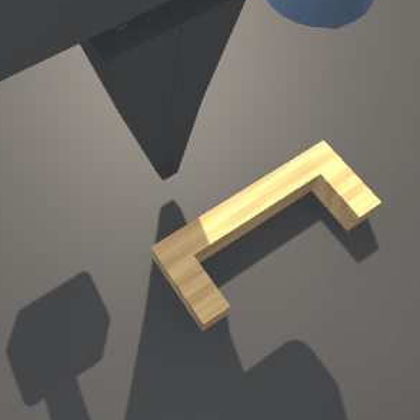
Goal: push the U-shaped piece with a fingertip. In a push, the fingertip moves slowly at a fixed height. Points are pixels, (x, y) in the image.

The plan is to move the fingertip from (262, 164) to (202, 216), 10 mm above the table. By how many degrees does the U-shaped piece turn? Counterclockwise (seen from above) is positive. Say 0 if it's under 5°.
0
